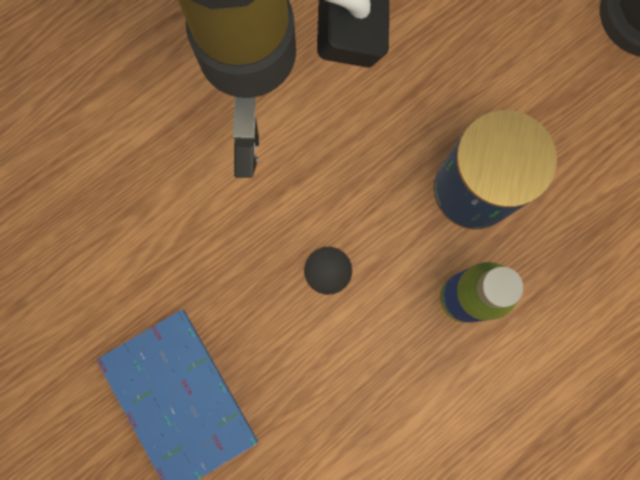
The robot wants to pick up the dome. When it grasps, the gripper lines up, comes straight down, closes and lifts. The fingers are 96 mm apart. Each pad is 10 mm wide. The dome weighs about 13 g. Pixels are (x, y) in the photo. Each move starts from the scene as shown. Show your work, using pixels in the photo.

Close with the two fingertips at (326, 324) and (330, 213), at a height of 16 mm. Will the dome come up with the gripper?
Way in: clear.
The fingers overlap it by 6 mm from their tips.
They meet a corner or a slope.
That's too steep for friction to hold.
Answer: No.

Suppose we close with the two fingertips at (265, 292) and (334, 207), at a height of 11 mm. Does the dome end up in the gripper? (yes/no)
Way in: clear.
Between the pads: nothing. They close 6 mm to the side of it.
Answer: no
